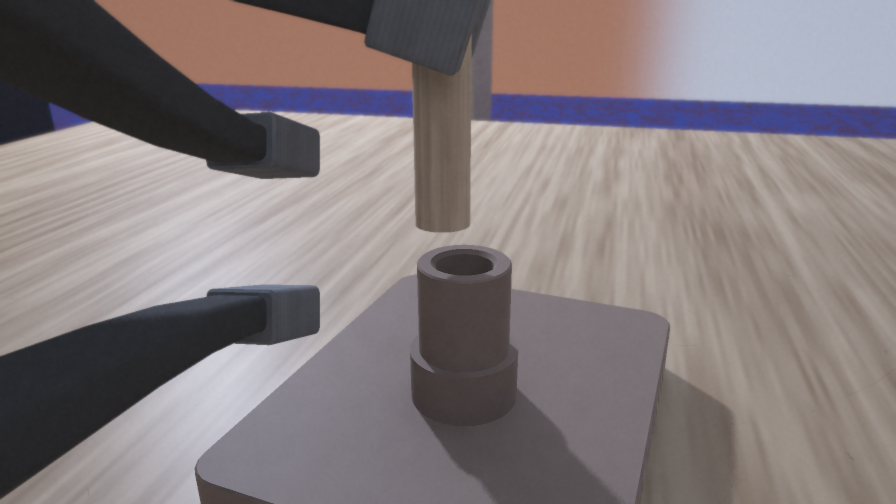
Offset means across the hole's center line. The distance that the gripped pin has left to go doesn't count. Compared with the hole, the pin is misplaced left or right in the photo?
Left

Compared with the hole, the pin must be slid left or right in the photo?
Right

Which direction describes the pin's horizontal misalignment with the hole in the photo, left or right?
Left

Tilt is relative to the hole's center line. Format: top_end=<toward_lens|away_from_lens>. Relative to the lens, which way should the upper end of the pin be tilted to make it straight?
top_end=toward_lens
